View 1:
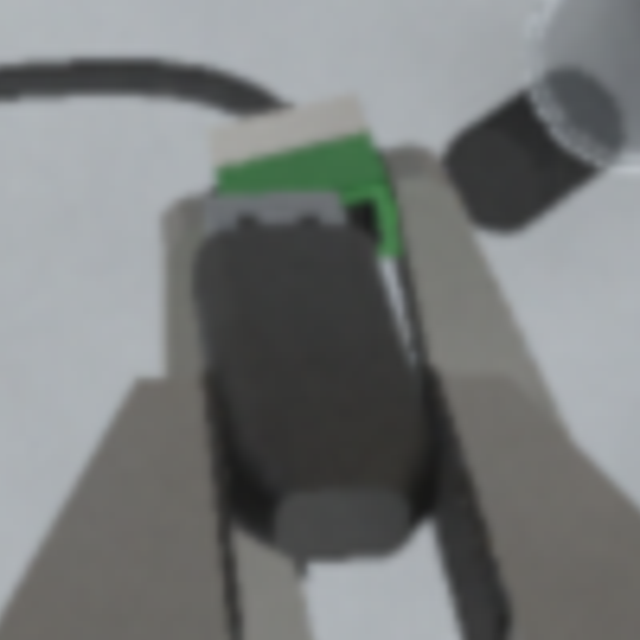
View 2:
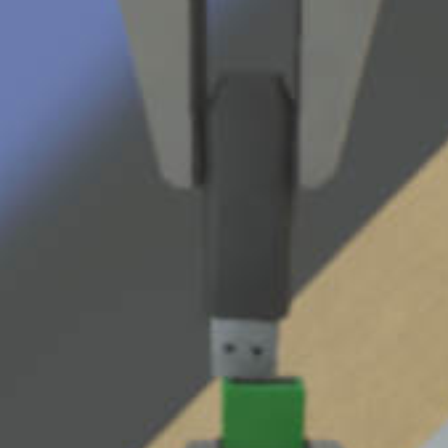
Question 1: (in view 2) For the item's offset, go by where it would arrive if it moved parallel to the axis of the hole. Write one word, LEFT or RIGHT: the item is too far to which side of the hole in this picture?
LEFT
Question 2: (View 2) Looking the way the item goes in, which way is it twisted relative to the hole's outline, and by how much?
Clockwise, 13°
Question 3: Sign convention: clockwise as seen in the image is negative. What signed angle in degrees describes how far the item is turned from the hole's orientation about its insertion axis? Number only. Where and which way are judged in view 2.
-13
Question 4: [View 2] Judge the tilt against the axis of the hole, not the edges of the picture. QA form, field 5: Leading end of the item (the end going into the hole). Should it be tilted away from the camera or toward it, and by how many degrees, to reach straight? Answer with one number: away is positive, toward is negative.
-4°
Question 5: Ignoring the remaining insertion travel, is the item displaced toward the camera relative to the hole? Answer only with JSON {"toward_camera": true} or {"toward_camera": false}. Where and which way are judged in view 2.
{"toward_camera": false}
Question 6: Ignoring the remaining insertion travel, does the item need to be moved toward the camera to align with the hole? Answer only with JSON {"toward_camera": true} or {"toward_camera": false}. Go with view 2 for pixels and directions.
{"toward_camera": true}
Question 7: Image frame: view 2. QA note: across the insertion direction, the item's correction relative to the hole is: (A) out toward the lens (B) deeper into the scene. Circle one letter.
A
